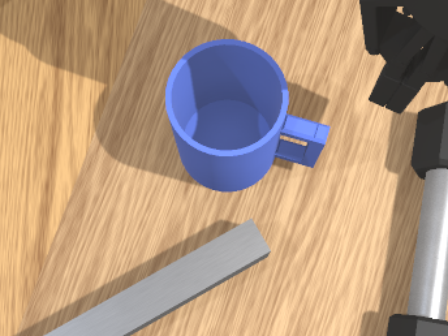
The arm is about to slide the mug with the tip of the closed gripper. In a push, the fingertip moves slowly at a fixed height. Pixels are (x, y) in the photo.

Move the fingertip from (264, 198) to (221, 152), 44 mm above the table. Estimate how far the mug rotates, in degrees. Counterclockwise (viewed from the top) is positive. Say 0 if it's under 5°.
-36
